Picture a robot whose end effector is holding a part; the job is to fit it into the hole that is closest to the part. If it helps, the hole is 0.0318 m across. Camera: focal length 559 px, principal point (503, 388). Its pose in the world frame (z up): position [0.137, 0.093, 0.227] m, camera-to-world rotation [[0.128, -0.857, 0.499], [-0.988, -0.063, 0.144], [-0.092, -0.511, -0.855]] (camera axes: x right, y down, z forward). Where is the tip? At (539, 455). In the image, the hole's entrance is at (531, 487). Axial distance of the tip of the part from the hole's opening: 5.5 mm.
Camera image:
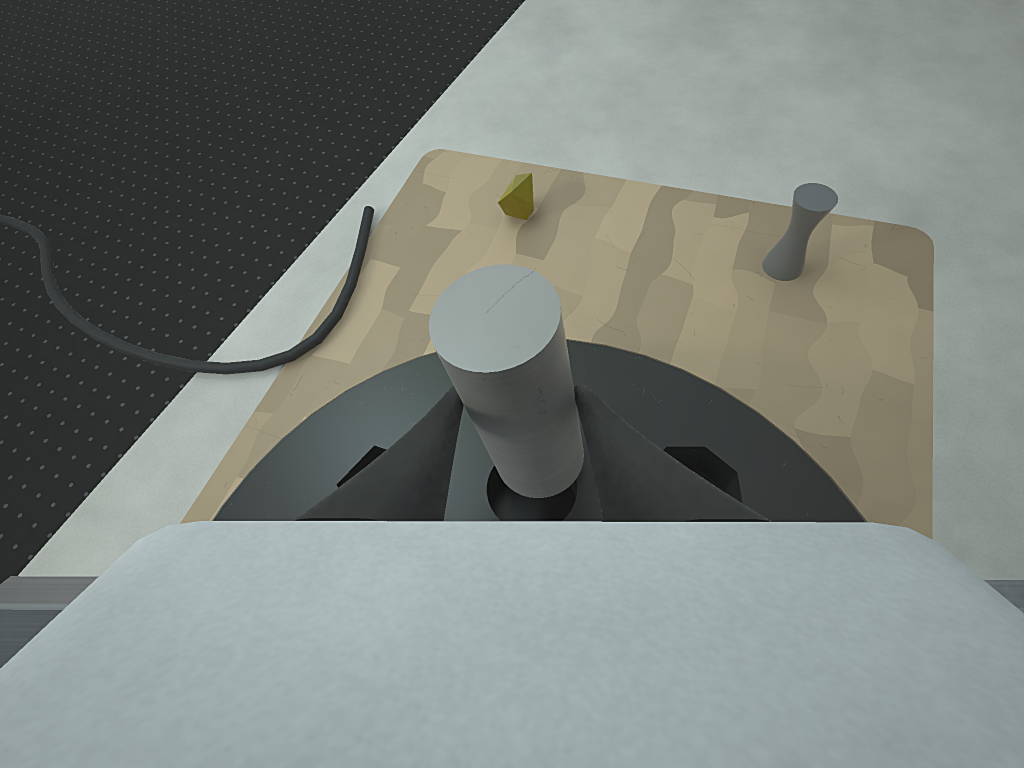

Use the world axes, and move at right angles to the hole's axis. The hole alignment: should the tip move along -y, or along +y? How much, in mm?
+y, 2 mm
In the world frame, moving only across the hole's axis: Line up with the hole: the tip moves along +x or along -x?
-x
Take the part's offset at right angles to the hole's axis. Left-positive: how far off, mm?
-4 mm
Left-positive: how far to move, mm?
4 mm
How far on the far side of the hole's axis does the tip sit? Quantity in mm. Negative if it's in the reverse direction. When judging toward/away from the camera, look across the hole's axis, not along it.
9
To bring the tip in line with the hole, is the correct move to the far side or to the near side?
near side
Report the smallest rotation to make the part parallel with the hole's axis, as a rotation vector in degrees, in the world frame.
[5, 1, 0]
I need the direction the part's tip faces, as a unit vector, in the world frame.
[0.01, -0.09, -1.00]
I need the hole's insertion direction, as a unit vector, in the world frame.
[0.00, 0.00, -1.00]
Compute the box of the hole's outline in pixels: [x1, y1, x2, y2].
[486, 446, 576, 531]
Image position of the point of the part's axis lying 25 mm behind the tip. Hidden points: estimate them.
(529, 423)
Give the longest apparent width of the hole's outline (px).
91 px
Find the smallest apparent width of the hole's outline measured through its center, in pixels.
85 px
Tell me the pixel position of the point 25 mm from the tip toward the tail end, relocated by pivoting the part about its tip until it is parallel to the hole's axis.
(536, 423)
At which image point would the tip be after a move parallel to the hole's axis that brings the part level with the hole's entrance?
(540, 462)
